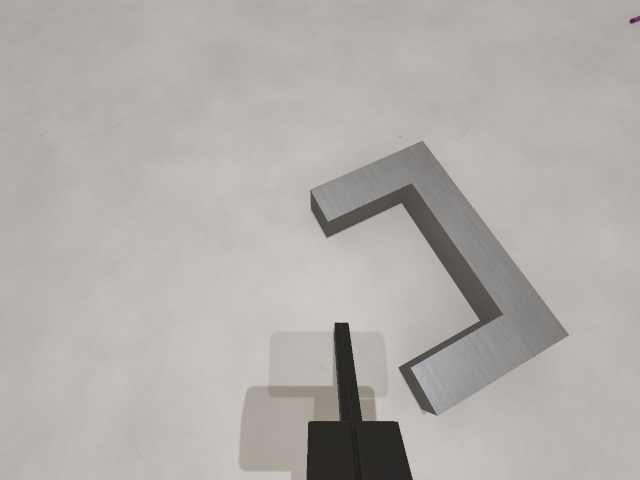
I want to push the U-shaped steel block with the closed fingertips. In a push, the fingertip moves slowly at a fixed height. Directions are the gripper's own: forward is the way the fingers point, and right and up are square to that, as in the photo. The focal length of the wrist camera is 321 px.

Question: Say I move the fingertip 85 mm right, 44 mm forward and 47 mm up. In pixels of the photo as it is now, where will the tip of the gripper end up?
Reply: (489, 211)

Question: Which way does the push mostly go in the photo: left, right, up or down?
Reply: right

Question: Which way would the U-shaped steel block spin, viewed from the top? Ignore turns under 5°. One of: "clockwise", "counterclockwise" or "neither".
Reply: neither
